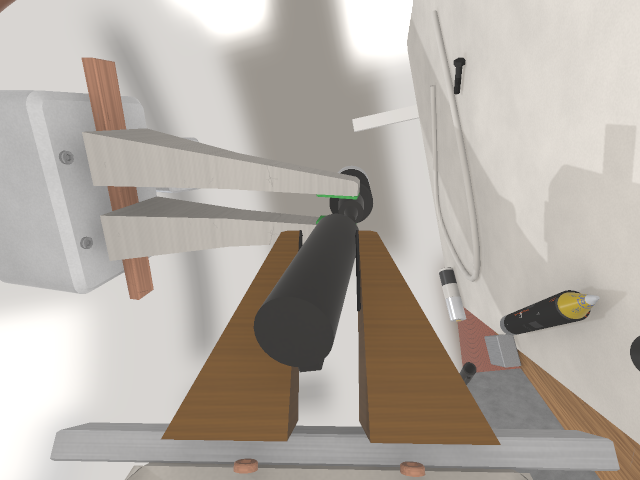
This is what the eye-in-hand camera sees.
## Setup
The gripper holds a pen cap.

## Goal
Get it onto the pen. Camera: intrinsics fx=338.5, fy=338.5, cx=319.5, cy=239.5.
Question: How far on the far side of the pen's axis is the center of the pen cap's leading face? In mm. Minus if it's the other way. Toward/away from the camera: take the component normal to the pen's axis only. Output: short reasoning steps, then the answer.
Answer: Leading end at (337, 235), pen at (350, 219)
Gap along the axis ≈ 11.0 mm
Pushed straight on, it lands at (338, 225)
Its miss has a component of 6.0 px further from the camera
Scale that way ≈ 2.74 px/mm
Offset = 6.0 / 2.74 = 2.2 mm
=> 2.2
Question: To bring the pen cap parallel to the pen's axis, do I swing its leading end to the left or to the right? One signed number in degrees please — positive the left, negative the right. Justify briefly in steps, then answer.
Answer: Leading end at (337, 235)
50 mm back along its center line: (296, 325)
If it were straight, that would be at (325, 327)
The difference has a component of 29.2 px to the left
At about 5.44 px/mm, that's 29.2 / 5.44 = 5.4 mm
Its back end leans asin(5.4 / 50) = 6° that way, so its leading end points to the right
=> 6
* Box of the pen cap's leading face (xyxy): [314, 213, 359, 256]
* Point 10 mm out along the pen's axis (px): (350, 229)
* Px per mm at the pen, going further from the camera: 2.8
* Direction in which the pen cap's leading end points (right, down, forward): [0.20, -0.34, 0.92]
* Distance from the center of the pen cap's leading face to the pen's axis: 4.8 mm
